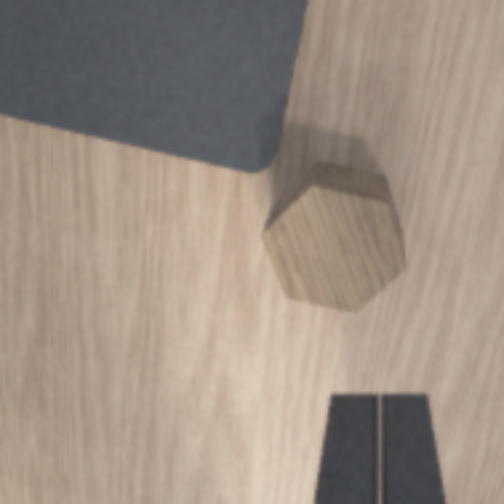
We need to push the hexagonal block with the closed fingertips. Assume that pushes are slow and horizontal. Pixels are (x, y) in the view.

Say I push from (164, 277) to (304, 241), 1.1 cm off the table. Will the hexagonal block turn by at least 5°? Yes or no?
No
